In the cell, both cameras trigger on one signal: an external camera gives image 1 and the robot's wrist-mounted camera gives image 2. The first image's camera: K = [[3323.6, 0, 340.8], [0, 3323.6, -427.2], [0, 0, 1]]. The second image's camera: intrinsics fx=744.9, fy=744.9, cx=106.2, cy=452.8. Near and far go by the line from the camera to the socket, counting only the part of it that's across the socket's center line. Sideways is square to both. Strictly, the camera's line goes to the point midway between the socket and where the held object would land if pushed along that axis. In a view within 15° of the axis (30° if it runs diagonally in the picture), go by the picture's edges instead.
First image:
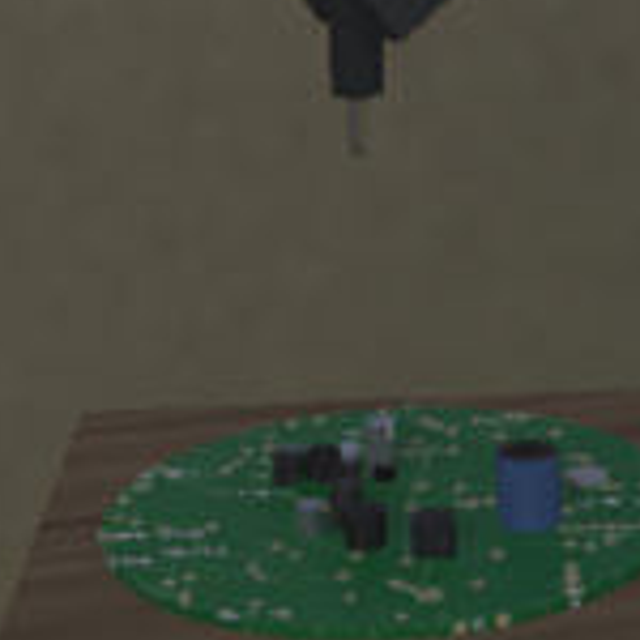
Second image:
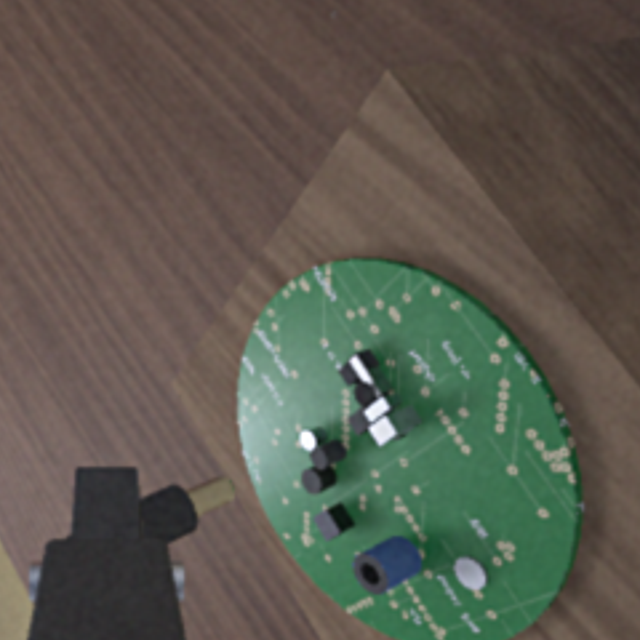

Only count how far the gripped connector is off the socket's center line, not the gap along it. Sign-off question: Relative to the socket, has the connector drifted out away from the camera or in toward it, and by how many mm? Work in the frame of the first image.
Out away from the camera, 32.7 mm
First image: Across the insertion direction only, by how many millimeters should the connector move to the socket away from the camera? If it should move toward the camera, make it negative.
-32.7 mm
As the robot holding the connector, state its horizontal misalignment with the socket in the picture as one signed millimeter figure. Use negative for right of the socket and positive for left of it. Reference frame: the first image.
+25.7 mm
